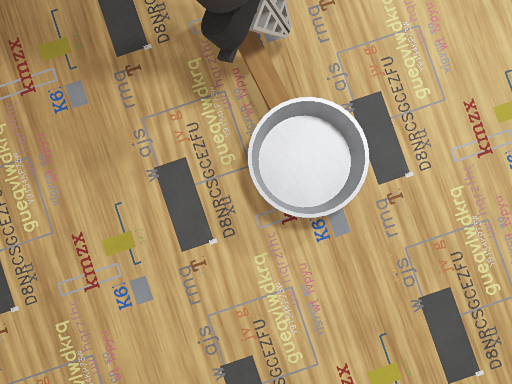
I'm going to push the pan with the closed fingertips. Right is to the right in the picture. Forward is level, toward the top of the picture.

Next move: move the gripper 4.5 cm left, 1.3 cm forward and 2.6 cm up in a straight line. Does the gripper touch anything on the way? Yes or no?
No
